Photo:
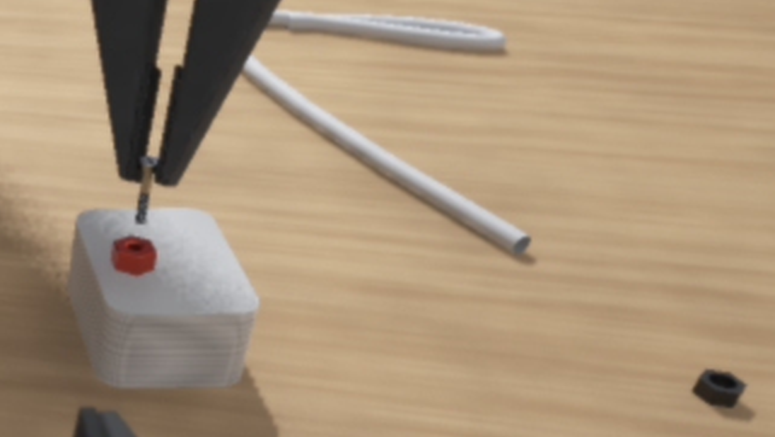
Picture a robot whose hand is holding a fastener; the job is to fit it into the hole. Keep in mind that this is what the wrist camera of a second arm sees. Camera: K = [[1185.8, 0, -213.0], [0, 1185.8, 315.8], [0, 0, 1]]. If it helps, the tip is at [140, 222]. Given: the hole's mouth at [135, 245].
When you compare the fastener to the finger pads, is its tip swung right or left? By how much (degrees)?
6 deg left

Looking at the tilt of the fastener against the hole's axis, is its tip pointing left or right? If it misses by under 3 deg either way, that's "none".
none
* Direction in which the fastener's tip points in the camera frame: [0.03, 0.82, 0.57]
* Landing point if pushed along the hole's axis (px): [136, 246]
